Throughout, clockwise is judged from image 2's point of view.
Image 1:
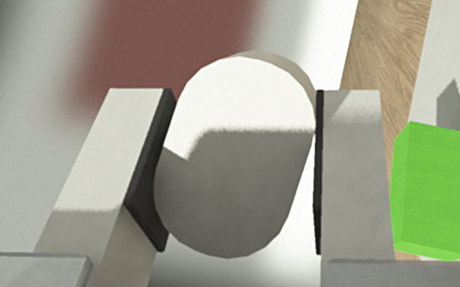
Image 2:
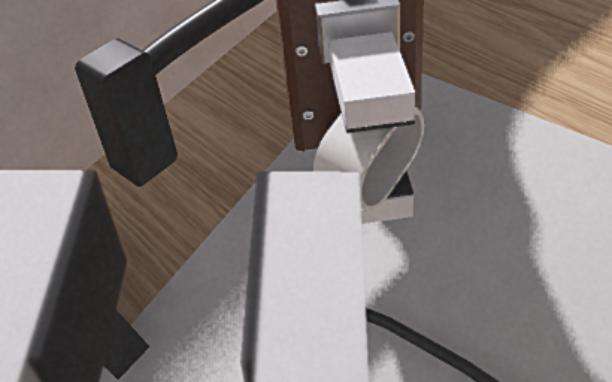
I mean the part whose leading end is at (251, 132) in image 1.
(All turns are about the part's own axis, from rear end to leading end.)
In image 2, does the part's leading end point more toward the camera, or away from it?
toward

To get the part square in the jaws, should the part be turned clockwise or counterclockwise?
clockwise
